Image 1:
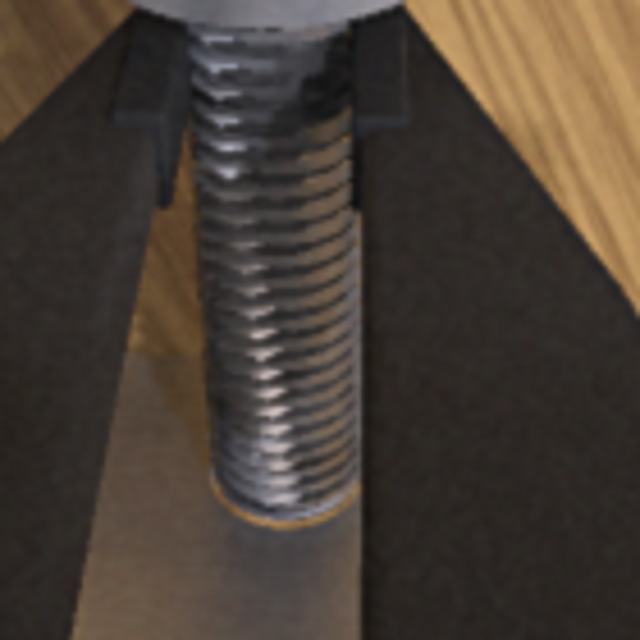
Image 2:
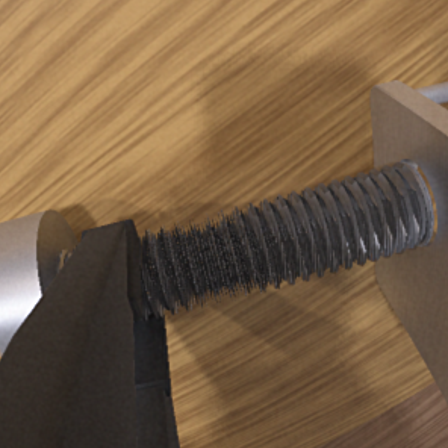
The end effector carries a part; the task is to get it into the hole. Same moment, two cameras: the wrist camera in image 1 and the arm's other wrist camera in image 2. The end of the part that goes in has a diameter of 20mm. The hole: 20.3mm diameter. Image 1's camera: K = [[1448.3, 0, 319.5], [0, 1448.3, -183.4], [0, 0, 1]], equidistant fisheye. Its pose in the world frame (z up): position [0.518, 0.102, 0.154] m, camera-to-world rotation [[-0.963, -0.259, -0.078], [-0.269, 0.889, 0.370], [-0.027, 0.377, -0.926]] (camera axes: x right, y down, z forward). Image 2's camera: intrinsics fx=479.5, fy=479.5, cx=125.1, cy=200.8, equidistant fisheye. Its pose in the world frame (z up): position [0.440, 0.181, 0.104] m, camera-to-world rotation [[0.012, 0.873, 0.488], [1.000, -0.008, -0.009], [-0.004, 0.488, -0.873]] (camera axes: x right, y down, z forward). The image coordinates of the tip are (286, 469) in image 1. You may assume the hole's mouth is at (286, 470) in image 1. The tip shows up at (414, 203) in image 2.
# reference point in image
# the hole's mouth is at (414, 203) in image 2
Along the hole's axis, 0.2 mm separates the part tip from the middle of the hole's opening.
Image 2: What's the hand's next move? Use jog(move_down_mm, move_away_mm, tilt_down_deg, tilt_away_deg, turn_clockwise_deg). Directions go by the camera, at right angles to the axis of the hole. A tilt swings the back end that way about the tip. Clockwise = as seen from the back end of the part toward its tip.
jog(0.0, 0.1, 0, 0, 0)
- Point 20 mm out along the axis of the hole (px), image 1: (283, 363)
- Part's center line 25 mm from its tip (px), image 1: (282, 333)
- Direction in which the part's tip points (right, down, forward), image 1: [0.01, 0.93, 0.37]
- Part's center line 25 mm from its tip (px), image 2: (313, 232)
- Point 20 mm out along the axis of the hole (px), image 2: (335, 226)
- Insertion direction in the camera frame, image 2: [0.96, -0.25, -0.14]
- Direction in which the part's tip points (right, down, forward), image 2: [0.96, -0.25, -0.15]
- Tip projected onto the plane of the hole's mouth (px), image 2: (415, 203)
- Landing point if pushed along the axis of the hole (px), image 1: (286, 470)
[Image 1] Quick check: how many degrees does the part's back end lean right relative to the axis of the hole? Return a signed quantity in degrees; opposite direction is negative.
0
